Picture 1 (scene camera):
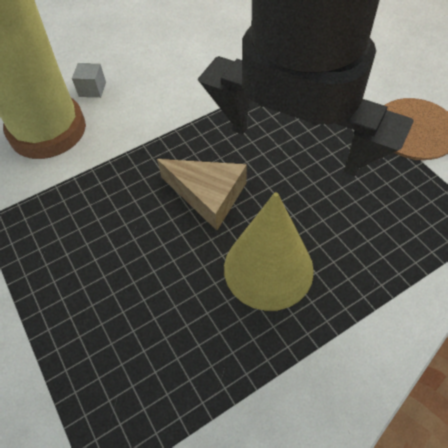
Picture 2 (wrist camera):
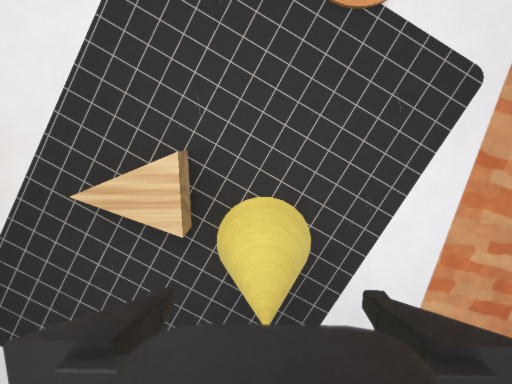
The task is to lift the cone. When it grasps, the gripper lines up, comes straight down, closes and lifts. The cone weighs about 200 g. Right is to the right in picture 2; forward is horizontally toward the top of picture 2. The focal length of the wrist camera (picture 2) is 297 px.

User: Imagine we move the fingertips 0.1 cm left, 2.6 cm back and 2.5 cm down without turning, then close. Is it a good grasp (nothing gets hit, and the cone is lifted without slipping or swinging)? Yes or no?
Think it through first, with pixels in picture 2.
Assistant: Open fingertips: (188, 318) and (339, 320)
Their height above the table: 11.5 cm
Way in: clear.
The fingers overlap it by 0.3 cm from their tips.
Width at the pads: 0.4 cm
Once gripped, the pads press on it about 20° from head-on.
Weight: about 200 g
Center of mass: (264, 256), 0.0 cm horizontally from the middle of where it's gripped
The pads can hold that.
Answer: Yes

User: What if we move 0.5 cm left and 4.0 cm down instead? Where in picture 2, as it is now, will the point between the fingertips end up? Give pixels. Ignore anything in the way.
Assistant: (257, 259)

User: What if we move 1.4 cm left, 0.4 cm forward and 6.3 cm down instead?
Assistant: (242, 238)

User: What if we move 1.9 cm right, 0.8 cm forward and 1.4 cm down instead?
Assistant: (309, 265)

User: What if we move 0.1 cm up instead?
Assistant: (267, 299)
